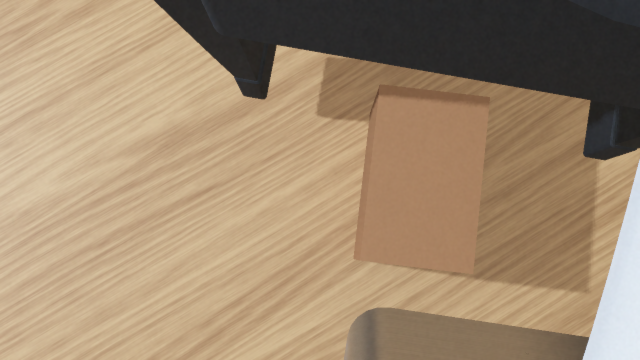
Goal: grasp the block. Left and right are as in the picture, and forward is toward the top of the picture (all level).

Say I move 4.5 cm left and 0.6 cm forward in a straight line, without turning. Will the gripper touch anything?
Yes.
